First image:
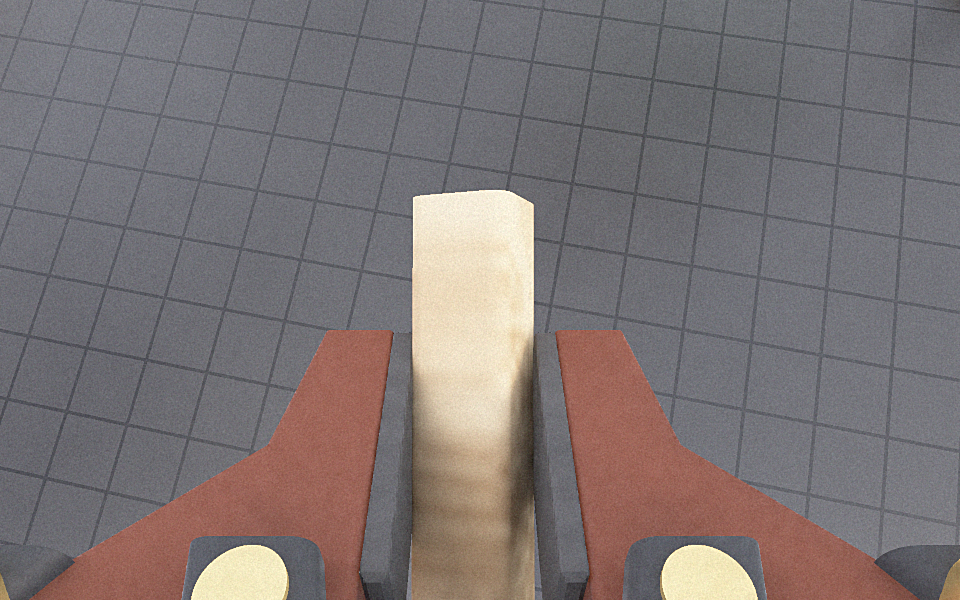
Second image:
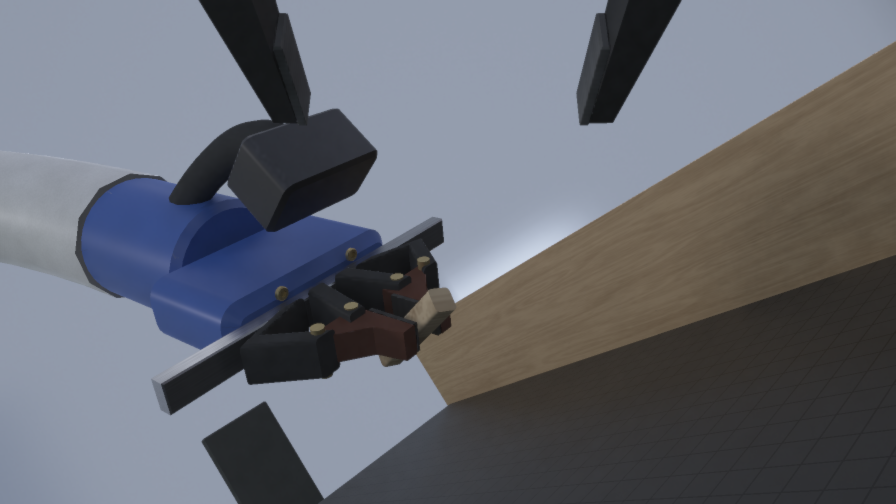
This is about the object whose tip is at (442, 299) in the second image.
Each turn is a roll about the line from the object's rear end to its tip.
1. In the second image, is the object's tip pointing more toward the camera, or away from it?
toward

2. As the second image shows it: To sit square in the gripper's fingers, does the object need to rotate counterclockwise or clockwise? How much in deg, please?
23 degrees counterclockwise

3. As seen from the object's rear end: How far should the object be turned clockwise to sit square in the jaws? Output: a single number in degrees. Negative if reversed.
23
